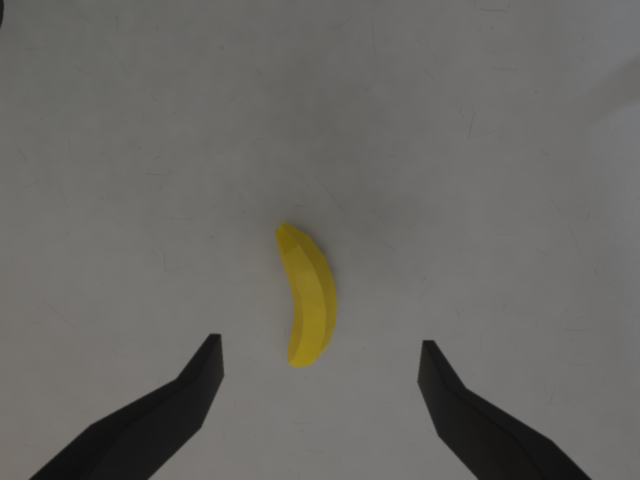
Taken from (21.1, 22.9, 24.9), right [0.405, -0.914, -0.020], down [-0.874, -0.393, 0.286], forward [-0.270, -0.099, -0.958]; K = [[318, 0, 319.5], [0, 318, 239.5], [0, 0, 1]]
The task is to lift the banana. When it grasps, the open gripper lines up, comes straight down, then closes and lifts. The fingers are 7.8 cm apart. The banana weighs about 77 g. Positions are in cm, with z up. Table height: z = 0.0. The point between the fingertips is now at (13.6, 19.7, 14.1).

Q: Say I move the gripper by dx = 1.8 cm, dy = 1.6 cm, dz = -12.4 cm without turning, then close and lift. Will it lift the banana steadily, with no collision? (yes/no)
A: no

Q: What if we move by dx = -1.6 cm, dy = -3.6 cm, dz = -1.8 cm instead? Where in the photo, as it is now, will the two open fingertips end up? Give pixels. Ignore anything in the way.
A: (295, 384) and (460, 389)

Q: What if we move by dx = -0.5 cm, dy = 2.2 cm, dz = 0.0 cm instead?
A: (165, 346) and (363, 352)

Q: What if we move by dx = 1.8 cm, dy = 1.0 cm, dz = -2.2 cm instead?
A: (229, 283) and (405, 288)

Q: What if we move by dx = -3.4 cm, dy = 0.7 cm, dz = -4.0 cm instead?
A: (214, 353) and (357, 357)
